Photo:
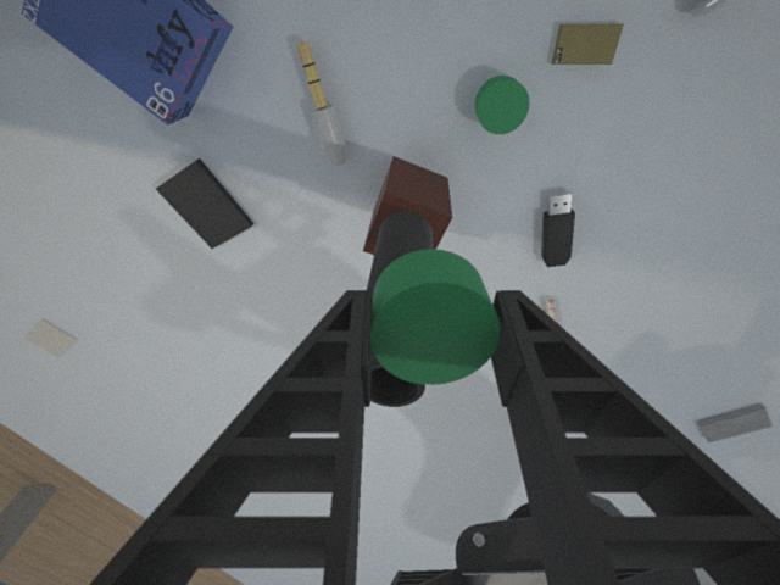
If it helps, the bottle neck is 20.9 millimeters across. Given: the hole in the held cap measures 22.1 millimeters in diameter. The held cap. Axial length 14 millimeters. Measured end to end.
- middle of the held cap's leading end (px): [428, 298]
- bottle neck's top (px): [390, 386]
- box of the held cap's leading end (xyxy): [373, 248, 484, 342]
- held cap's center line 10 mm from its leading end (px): [432, 325]
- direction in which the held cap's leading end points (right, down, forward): [0.00, -0.53, 0.85]
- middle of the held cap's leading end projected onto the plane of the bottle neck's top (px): [428, 284]
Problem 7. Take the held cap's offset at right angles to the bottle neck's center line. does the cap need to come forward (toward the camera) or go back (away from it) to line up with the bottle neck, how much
back, 38.3 mm
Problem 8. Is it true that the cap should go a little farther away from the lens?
Yes
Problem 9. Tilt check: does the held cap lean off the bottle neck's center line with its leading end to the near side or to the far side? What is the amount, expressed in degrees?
5 degrees to the far side
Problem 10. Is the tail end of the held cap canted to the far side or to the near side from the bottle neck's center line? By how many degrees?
5 degrees to the near side
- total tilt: 7 degrees
